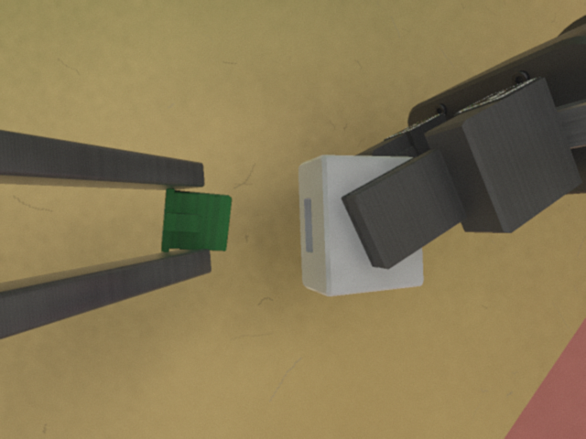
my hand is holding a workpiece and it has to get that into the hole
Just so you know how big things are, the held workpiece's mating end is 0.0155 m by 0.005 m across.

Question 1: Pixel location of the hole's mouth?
(308, 225)
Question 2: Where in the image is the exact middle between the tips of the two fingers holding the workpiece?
(189, 219)
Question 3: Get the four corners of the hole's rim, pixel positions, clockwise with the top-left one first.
(303, 198), (311, 197), (313, 253), (305, 251)
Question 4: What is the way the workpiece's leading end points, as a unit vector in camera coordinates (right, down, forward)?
[0.94, 0.07, 0.35]
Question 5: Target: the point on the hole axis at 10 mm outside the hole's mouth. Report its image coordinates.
(275, 226)
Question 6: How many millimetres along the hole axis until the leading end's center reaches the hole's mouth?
22.5 mm
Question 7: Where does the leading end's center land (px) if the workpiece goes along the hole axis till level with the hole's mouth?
(301, 220)
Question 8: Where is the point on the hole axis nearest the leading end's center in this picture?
(231, 228)
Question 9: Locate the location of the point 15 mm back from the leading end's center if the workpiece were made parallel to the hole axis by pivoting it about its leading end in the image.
(172, 225)
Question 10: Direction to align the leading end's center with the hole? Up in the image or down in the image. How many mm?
Down, 1.6 mm
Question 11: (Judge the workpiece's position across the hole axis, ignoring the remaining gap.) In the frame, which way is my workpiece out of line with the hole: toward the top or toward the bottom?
top
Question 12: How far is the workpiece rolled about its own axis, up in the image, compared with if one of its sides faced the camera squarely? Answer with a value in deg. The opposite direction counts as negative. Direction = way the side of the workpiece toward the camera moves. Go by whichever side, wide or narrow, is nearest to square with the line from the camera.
-11
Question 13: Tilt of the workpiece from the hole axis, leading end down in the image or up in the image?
Down
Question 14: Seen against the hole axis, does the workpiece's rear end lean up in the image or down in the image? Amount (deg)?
Up, 6°
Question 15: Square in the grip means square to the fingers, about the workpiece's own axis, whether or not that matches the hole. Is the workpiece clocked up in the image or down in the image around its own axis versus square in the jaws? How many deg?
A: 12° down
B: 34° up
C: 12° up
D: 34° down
A
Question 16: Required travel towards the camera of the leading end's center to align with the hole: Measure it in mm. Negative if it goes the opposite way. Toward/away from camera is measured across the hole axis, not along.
5.1
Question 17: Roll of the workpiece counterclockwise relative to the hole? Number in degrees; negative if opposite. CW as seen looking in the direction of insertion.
-12
